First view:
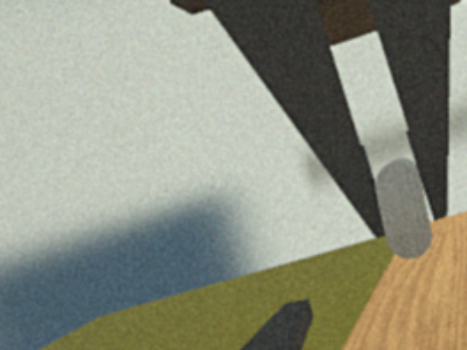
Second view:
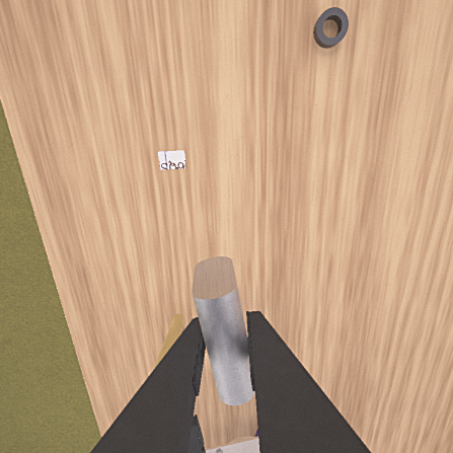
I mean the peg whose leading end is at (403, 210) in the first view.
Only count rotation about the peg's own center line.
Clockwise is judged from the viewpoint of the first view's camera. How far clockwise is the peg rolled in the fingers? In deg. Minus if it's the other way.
+5
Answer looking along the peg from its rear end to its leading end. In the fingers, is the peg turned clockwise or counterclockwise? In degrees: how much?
Counterclockwise, 5 deg
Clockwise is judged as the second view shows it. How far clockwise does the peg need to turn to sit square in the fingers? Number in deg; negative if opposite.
+5
